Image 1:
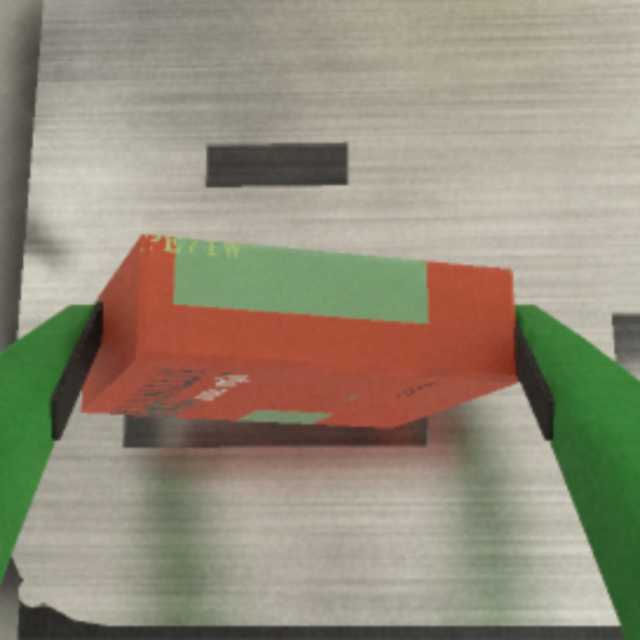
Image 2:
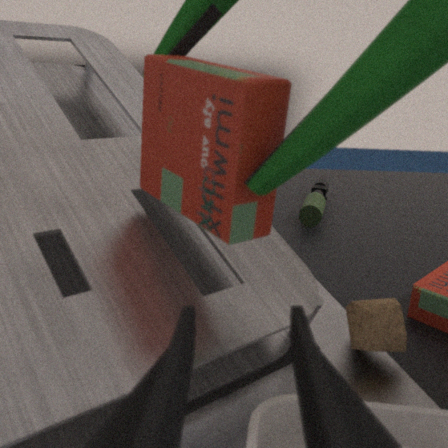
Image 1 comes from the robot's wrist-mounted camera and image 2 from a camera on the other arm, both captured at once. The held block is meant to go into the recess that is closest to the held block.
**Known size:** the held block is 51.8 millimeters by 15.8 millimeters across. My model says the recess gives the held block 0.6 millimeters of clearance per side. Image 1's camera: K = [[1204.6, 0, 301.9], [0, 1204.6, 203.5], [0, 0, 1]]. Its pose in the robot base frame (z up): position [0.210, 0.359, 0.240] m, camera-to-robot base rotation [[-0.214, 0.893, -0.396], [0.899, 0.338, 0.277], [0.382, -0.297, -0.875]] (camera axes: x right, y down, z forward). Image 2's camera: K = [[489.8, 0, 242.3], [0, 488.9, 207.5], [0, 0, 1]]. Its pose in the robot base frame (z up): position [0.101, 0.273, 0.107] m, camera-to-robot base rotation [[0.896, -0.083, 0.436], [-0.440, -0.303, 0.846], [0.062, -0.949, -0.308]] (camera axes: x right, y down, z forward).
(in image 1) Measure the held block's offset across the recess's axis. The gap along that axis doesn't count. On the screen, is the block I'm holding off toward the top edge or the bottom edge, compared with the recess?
top
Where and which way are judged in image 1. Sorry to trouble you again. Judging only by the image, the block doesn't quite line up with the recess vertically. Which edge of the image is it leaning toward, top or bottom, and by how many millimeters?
Top, 1 mm
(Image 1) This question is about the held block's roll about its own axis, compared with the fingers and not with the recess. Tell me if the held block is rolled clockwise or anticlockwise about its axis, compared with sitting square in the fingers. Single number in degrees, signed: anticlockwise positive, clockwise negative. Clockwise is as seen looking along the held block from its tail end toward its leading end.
0
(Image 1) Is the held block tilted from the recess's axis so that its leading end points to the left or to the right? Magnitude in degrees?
left, 21°
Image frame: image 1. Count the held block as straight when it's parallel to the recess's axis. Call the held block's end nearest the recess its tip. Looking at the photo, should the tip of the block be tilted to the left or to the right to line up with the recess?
To the right.
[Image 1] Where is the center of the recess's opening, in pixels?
[275, 397]
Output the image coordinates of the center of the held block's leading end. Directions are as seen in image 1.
[241, 372]
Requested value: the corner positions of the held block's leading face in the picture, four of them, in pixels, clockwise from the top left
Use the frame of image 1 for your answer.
[91, 319], [383, 340], [384, 423], [86, 408]
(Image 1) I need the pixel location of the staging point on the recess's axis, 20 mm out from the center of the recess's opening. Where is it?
[267, 376]
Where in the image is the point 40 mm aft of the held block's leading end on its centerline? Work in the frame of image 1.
[323, 320]
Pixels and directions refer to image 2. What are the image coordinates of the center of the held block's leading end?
[199, 211]
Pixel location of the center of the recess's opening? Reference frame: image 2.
[184, 234]
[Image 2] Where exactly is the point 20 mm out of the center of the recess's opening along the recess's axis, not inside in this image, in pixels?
[200, 190]
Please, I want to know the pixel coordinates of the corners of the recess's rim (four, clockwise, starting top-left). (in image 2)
[130, 189], [170, 184], [244, 283], [202, 296]
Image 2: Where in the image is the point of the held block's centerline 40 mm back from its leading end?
[209, 87]
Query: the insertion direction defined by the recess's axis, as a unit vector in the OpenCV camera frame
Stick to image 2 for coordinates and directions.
[-0.32, 0.75, 0.58]
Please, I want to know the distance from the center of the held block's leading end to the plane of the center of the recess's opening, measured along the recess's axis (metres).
0.015 m
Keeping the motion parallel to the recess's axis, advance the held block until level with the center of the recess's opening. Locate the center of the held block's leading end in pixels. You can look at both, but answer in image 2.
[187, 243]
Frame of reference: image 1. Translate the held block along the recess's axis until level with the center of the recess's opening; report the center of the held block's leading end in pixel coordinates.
[249, 389]
